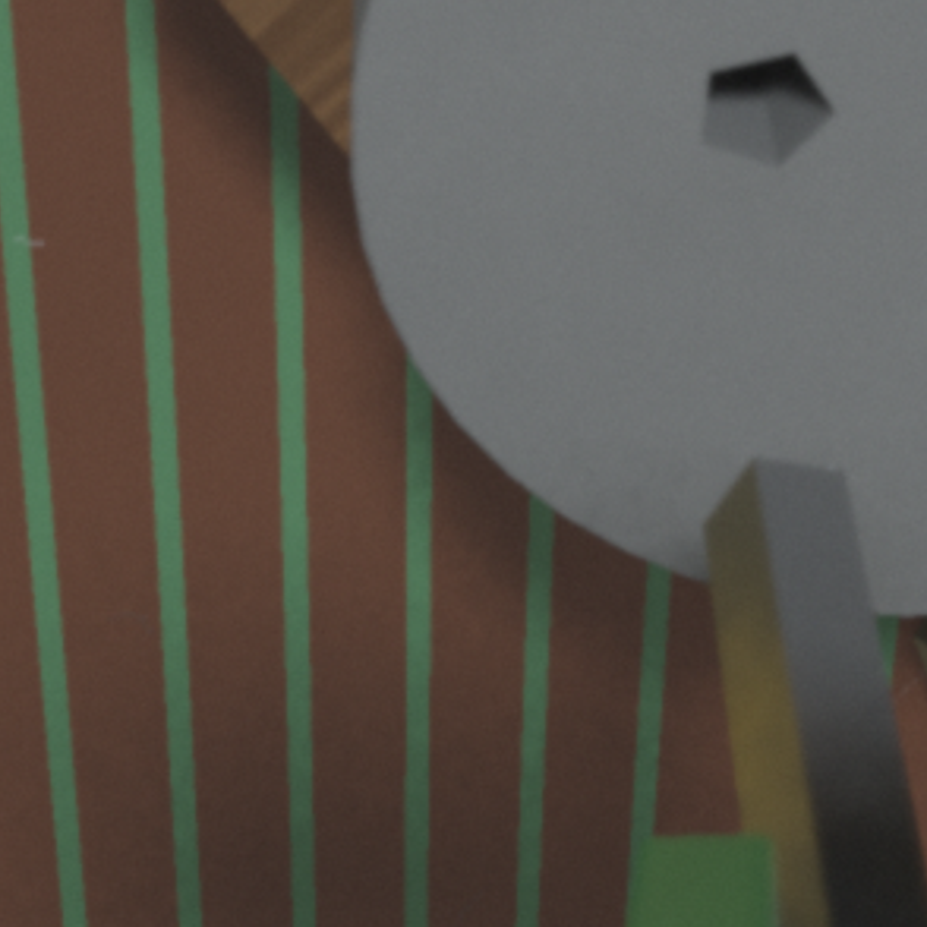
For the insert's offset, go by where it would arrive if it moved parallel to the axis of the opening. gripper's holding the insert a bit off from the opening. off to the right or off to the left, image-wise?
to the left

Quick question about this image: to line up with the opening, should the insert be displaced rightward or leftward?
It should be displaced rightward.

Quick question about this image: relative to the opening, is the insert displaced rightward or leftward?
It's displaced leftward.

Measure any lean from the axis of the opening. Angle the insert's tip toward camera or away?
toward

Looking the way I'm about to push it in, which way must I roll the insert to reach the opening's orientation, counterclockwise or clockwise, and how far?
Counterclockwise, 27.0°.

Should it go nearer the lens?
Yes
